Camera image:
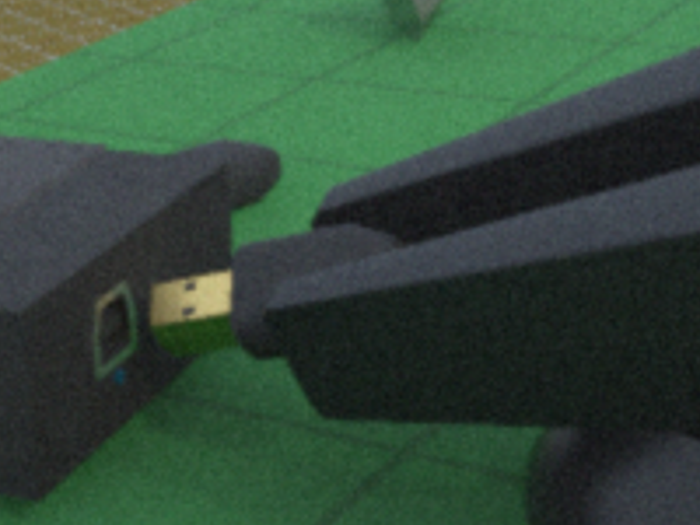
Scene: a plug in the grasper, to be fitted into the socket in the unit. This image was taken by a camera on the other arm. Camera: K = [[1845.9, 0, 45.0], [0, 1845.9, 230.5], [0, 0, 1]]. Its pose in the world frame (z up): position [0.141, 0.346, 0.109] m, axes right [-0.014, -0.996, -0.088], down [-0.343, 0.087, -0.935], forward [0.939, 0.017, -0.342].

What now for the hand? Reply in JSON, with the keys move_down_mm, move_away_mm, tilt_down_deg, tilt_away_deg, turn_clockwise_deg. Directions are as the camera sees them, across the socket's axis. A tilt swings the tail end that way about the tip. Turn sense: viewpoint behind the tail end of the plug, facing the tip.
{"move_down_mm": 2.1, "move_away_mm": -5.5, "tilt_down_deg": 16, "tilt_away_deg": 2, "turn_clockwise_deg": 43}
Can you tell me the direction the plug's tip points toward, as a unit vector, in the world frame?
[0.41, 0.87, -0.26]
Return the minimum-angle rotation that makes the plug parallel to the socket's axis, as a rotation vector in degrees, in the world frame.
[13, -8, -5]
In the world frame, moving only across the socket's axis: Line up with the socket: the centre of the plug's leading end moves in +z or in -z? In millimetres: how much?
+z, 0.5 mm
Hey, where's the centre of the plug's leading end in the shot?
(163, 317)
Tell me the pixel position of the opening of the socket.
(114, 327)
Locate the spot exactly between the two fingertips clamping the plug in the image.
(314, 303)
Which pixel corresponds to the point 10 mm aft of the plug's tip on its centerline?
(233, 305)
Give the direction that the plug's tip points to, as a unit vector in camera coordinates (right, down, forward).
[-0.85, 0.18, 0.49]
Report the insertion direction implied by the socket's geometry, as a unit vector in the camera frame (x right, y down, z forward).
[-0.86, -0.10, 0.50]
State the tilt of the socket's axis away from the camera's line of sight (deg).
62.8°
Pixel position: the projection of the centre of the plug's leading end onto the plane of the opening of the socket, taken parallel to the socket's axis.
(135, 314)
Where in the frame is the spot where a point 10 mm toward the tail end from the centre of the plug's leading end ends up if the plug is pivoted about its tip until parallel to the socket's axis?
(234, 327)
